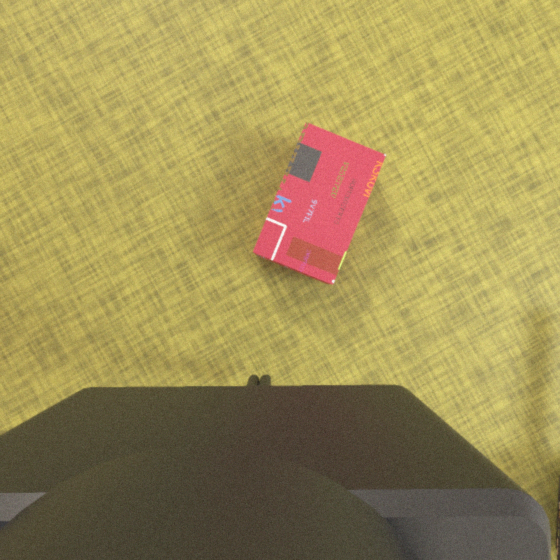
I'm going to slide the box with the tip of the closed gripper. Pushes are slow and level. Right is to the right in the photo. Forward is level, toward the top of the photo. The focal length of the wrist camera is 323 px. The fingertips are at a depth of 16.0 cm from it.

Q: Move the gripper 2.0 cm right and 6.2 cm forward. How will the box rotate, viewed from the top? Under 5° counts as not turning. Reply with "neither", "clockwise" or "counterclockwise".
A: neither

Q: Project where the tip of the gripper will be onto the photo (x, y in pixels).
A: [299, 259]

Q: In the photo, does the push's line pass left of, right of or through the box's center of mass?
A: Through it

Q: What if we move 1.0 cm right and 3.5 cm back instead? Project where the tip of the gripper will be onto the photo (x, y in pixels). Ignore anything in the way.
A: [279, 453]

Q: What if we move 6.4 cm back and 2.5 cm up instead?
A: [256, 555]
